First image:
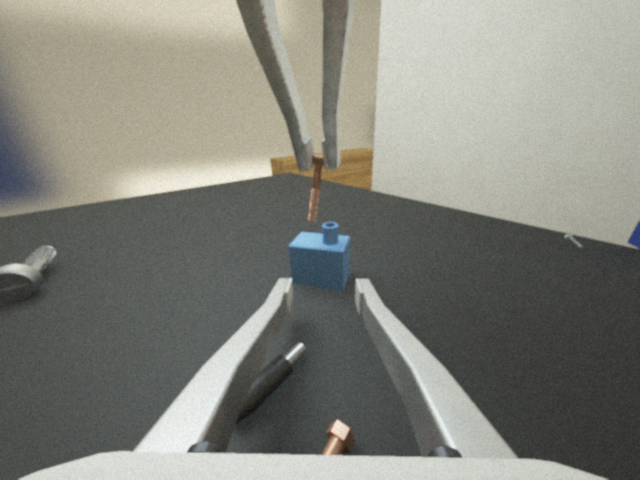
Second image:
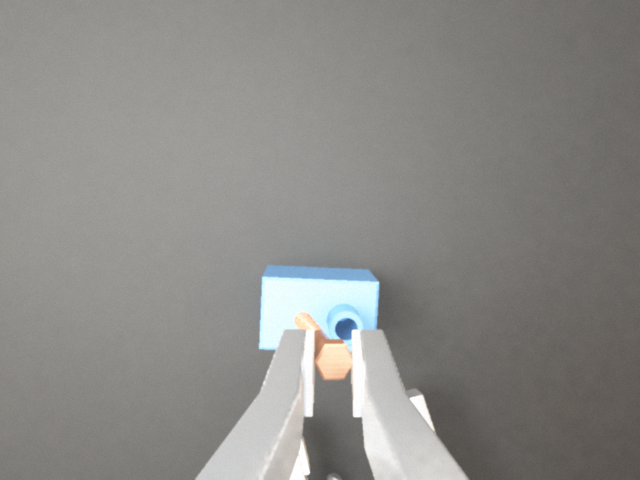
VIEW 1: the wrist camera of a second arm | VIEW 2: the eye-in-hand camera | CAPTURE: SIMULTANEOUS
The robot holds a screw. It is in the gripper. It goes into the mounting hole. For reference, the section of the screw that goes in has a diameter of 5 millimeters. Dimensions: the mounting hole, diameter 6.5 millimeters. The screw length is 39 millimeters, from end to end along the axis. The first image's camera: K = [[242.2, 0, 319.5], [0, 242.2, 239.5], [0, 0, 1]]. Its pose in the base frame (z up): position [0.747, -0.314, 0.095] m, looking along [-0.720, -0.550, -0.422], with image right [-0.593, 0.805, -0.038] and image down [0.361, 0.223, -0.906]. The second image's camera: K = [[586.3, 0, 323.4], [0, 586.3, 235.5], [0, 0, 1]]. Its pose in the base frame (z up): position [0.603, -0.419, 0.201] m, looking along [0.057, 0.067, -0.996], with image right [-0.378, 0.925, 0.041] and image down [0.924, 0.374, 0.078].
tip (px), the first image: [312, 220]
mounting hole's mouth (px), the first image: [330, 224]
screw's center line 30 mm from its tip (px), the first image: [317, 172]
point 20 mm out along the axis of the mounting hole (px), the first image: [329, 192]
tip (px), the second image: [302, 319]
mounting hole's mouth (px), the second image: [346, 329]
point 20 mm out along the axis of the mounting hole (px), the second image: [352, 348]
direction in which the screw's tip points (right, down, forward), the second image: [-0.21, -0.09, 0.97]
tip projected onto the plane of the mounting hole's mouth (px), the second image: [302, 318]
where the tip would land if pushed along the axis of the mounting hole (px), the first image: [312, 222]
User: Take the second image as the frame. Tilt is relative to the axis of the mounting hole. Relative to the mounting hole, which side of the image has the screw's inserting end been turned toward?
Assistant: Left
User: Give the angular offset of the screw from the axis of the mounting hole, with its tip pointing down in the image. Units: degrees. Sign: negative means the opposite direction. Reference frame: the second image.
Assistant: -1
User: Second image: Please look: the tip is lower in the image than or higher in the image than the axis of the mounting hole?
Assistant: higher
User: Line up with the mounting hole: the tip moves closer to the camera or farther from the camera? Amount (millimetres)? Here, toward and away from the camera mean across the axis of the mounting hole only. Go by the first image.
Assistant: closer, 6 mm
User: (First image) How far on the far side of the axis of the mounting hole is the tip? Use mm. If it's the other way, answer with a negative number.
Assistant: 6
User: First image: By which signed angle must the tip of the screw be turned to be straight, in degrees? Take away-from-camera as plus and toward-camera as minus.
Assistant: -3°
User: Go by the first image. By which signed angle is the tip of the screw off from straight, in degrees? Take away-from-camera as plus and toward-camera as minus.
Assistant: +3°
